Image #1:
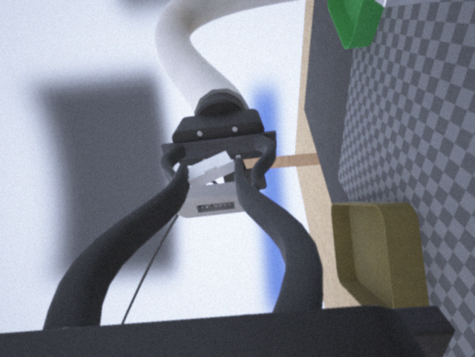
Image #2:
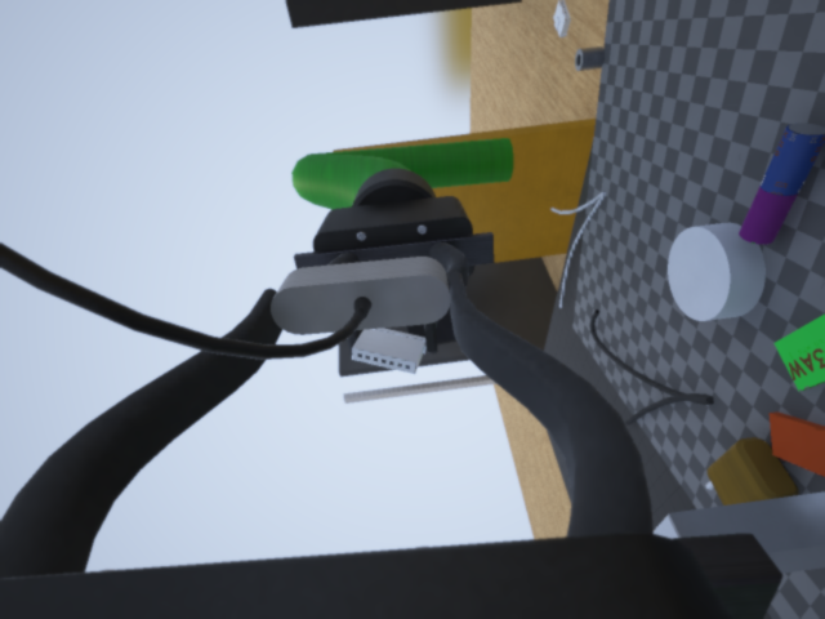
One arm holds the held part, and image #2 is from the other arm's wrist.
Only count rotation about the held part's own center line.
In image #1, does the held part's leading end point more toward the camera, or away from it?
Away
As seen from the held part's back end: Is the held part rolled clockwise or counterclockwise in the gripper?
Counterclockwise
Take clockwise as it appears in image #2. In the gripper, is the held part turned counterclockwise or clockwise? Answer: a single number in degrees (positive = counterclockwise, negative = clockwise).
-13
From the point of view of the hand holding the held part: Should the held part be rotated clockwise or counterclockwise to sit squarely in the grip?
Clockwise
